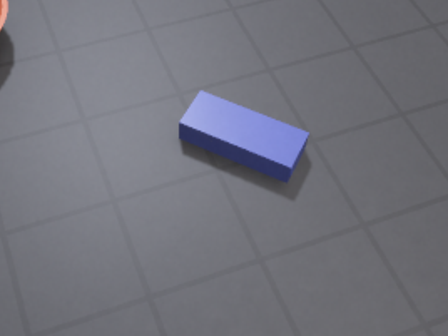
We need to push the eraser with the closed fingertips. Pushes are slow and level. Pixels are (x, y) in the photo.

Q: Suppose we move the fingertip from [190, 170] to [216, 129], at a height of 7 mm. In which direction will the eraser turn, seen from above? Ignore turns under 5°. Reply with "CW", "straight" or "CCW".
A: CW
